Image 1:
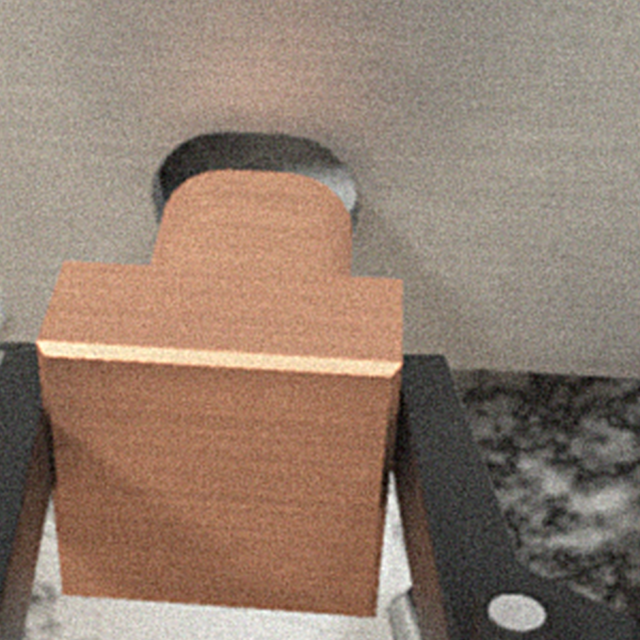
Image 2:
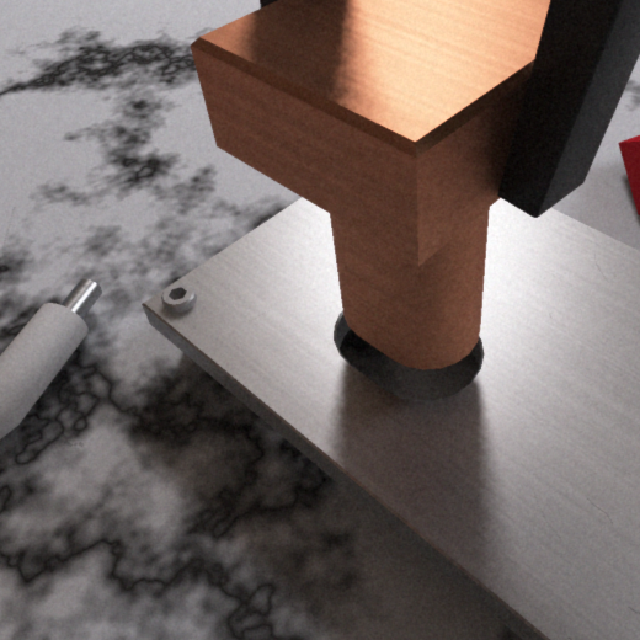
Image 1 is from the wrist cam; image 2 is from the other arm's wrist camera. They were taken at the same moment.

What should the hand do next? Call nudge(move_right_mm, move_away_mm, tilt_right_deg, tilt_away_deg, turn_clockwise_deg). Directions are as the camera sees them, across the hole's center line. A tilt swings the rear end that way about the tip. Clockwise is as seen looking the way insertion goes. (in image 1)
nudge(-0.9, 0.1, 0, 0, 0)

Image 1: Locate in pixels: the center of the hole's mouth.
[254, 203]

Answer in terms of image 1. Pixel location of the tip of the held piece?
[256, 231]

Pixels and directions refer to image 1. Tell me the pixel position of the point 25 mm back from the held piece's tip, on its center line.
[240, 336]

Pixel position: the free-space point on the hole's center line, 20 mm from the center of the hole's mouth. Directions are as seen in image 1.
[242, 280]

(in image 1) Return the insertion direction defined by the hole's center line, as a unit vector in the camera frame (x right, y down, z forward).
[0.10, -0.63, 0.77]

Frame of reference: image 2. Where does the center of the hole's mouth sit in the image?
[407, 340]

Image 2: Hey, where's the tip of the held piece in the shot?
[410, 316]

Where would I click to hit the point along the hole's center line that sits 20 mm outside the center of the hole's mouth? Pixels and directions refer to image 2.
[405, 264]

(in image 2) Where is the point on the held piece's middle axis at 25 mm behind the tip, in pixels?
[406, 208]

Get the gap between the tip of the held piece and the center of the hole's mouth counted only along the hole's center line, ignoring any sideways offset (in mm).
7.5

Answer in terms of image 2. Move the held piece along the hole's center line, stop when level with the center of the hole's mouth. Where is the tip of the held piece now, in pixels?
[411, 342]

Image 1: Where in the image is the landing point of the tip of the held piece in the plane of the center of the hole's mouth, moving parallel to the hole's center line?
[260, 203]

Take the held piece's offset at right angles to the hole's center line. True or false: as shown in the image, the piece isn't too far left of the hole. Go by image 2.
True

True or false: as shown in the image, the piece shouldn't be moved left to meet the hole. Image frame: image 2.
False
